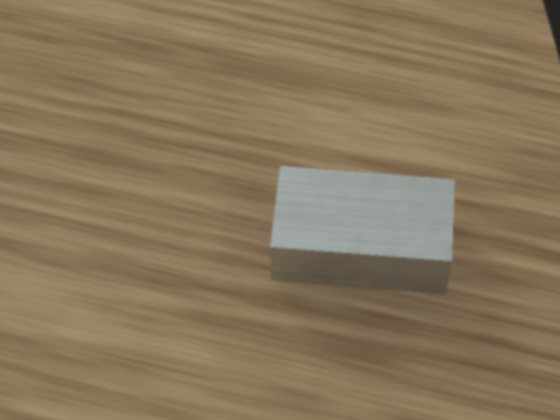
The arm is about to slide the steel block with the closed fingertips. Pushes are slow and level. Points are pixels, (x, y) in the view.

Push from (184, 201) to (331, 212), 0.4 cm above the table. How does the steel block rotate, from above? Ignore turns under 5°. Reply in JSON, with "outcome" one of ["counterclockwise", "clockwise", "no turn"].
{"outcome": "clockwise"}
